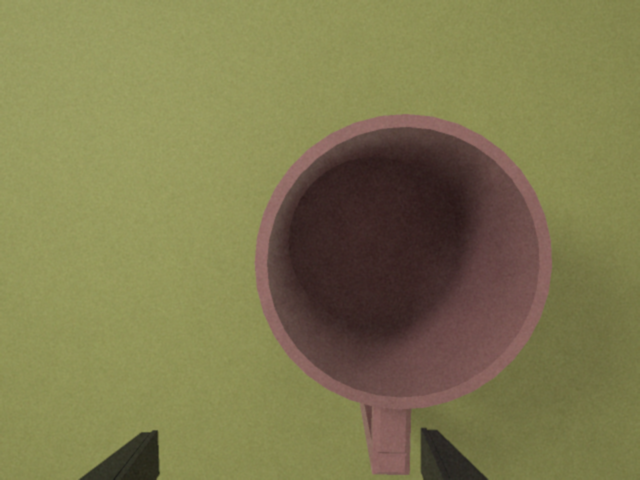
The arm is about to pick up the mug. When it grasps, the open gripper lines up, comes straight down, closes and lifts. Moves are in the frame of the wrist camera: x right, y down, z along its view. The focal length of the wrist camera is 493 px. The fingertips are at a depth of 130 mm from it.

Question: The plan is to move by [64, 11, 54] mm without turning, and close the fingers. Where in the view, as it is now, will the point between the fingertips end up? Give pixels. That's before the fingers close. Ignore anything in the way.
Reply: [470, 419]

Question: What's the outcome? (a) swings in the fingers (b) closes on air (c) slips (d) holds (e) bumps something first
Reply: e
